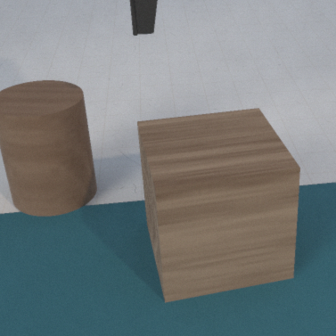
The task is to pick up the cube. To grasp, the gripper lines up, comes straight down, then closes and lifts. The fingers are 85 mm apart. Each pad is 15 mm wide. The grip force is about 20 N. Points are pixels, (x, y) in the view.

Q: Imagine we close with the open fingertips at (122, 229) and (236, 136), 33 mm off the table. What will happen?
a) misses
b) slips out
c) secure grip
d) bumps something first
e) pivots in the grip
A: b
